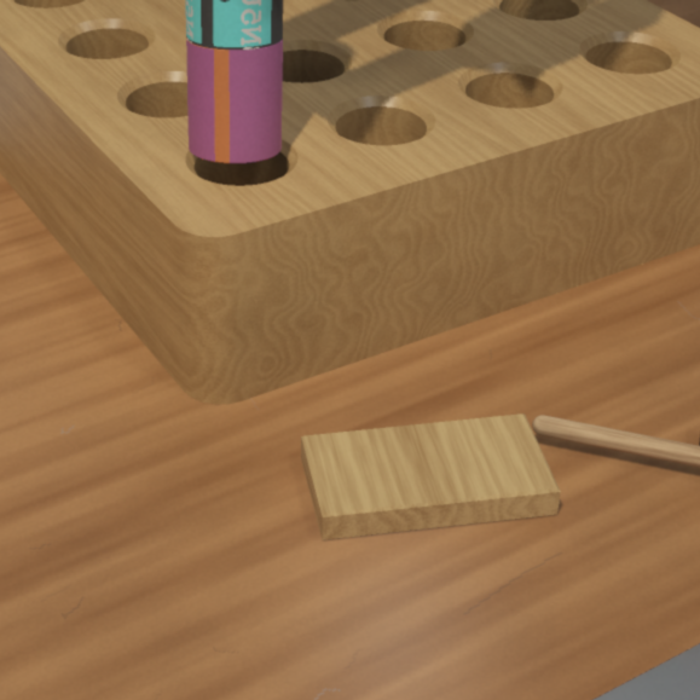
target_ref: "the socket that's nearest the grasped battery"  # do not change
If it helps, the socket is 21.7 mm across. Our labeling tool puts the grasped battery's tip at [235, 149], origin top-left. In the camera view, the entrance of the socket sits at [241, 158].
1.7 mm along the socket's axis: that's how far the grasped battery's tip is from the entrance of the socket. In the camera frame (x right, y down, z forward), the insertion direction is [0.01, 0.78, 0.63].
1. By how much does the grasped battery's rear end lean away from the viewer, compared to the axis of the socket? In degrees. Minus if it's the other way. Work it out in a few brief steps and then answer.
Leading end at [235, 149]
30 mm back along its center line: [234, 14]
If it were straight, that would be at [231, 22]
The difference has a component of 9.4 px away from the viewer
At about 1.9 px/mm, that's 9.4 / 1.9 = 4.9 mm
Its rear end leans asin(4.9 / 30) = 9° that way, so its leading end points toward the viewer
Answer: 9

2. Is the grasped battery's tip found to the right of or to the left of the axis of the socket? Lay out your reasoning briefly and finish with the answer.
Leading end at [235, 149], socket at [241, 158]
Gap along the axis ≈ 1.7 mm
Pushed straight in, it lands at [235, 155]
Its miss has a component of 6.3 px to the left
Scale that way ≈ 4.42 px/mm
Offset = 6.3 / 4.42 = 1.4 mm
Answer: Left
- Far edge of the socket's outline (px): [241, 135]
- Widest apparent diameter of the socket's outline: 95 px
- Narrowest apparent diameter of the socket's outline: 46 px
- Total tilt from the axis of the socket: 10 degrees
